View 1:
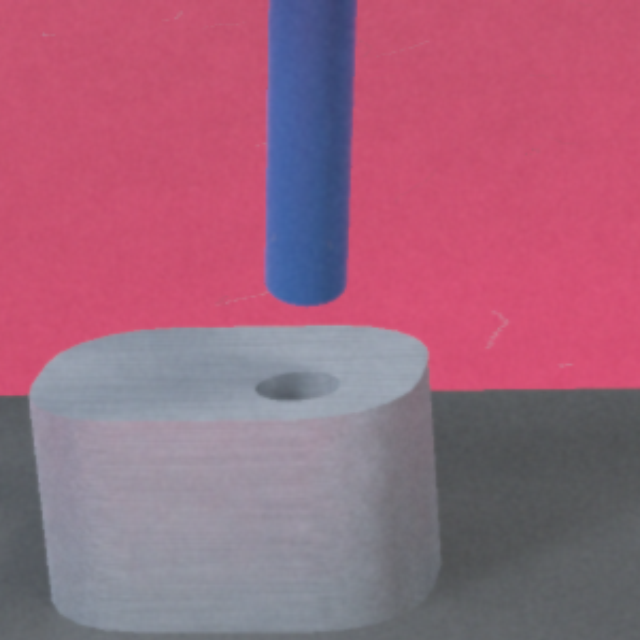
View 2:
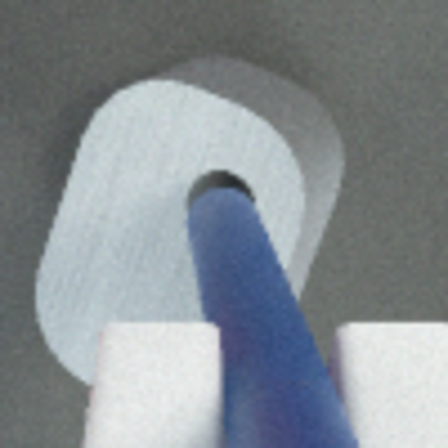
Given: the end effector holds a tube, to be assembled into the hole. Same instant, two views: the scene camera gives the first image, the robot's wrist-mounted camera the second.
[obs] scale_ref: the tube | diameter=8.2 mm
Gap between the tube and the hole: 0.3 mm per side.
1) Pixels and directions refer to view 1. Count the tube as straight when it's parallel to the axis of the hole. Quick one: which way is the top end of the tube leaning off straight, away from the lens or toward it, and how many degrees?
Toward the lens, 20°
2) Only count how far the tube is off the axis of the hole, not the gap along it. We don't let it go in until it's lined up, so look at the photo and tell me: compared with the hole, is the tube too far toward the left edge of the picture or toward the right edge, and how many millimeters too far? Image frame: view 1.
Toward the right edge, 1.6 mm
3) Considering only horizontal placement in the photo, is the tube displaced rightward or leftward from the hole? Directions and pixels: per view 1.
It's displaced rightward.
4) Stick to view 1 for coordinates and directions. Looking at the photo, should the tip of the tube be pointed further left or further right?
It should be pointed further right.
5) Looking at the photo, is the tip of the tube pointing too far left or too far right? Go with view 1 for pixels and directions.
It's pointing too far left.
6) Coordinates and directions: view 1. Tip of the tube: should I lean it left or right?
Right.
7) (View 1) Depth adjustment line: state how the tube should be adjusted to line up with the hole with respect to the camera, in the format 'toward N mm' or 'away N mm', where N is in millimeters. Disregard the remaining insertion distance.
away 3.6 mm
